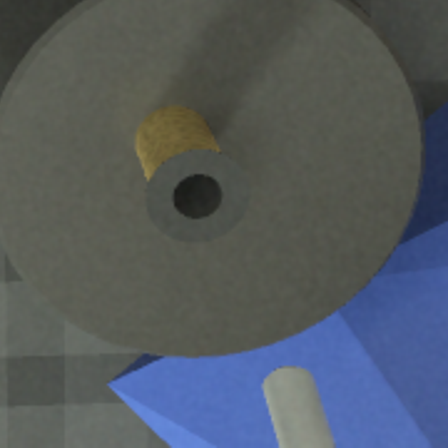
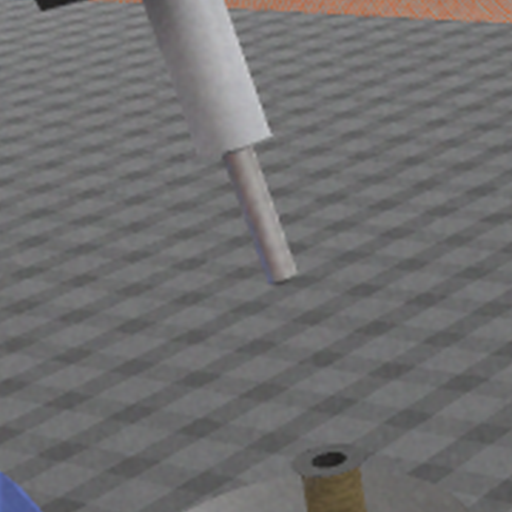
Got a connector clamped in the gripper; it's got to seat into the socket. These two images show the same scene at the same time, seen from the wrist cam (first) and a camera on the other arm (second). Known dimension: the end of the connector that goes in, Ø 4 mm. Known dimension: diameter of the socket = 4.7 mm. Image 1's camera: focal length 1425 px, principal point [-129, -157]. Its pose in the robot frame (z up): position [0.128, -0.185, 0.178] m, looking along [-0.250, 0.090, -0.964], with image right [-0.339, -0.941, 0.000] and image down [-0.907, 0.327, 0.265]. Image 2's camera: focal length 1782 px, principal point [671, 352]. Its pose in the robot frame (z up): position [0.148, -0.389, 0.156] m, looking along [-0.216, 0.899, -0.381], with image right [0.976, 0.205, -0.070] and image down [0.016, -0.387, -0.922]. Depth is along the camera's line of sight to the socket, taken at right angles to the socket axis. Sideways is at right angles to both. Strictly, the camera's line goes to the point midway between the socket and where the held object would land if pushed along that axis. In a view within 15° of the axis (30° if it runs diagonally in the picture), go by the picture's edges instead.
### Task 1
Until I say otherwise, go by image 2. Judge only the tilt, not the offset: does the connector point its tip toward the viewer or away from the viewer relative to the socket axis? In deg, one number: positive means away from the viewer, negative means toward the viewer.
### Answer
-11
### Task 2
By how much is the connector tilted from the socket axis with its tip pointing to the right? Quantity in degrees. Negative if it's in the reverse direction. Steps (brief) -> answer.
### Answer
Tip at [284, 282]
30 mm back along its center line: [201, 53]
If it were straight, that would be at [246, 49]
The difference has a component of 45.1 px to the left
At about 8.42 px/mm, that's 45.1 / 8.42 = 5.4 mm
Its rear end leans asin(5.4 / 30) = 10° that way, so its tip points to the right
Final answer: 10
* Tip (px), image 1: [286, 377]
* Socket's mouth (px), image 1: [197, 196]
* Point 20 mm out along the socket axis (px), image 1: [251, 319]
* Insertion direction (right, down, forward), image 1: [0.00, -0.27, 0.96]
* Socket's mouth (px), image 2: [328, 460]
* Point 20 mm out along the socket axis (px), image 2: [306, 320]
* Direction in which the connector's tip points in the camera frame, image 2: [0.28, 0.93, 0.24]
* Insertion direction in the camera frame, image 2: [0.07, 0.92, 0.38]
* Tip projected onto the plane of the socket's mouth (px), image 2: [313, 462]
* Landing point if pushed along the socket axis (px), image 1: [211, 210]
